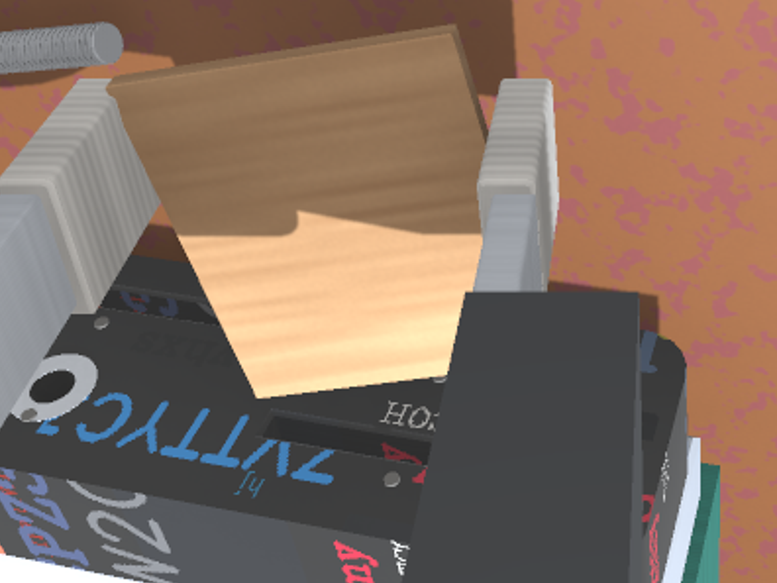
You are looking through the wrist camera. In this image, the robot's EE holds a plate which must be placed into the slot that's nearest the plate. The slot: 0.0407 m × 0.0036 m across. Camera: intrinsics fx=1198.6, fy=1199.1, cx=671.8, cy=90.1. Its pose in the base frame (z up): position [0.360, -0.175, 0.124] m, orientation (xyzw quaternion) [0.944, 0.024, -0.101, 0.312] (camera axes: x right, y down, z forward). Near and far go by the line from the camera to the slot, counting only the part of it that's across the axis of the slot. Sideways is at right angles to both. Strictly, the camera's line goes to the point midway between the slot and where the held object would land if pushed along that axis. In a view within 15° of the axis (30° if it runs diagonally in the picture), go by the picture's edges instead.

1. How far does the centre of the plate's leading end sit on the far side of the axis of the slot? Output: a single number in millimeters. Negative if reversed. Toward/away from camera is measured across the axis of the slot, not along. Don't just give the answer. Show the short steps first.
Leading end at [405, 374], slot at [407, 447]
Gap along the axis ≈ 10.4 mm
Pushed straight in, it lands at [416, 425]
Its miss has a component of 18.4 px away from the camera
Scale that way ≈ 5.91 px/mm
Offset = 18.4 / 5.91 = 3.1 mm
Answer: +3.1

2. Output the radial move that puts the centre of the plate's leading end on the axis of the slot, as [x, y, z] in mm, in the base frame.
[0.1, 0.0, 3.6]

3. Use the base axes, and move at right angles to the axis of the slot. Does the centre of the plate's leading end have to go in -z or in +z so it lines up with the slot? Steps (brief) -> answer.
Move right ≈ -1.8 mm, along [0.85, 0.00, -0.53]
Move away from the camera ≈ -3.1 mm, along [-0.53, 0.00, -0.85]
z: -1.8 × -0.53 + -3.1 × -0.85 = 3.6 mm
Answer: +z

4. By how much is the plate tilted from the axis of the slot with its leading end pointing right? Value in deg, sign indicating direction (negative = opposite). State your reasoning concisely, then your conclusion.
Leading end at [405, 374]
30 mm back along its center line: [332, 190]
If it were straight, that would be at [366, 201]
The difference has a component of 30.8 px left
At about 8.93 px/mm, that's 30.8 / 8.93 = 3.4 mm
Its back end leans asin(3.4 / 30) = 7° that way, so its leading end points right
Answer: +7

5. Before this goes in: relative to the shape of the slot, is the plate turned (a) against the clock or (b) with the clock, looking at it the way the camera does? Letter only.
a

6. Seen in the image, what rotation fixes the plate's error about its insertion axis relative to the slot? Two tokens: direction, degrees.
clockwise 12

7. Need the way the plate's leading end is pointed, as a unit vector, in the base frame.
[0.17, -0.98, 0.05]

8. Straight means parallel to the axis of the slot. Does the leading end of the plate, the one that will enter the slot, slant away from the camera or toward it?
toward

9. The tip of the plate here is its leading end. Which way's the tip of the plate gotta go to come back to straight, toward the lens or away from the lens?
Away

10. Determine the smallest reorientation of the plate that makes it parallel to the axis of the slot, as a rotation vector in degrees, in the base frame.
[3, 0, -10]

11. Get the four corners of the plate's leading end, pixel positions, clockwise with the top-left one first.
[263, 385], [554, 349], [552, 363], [257, 399]
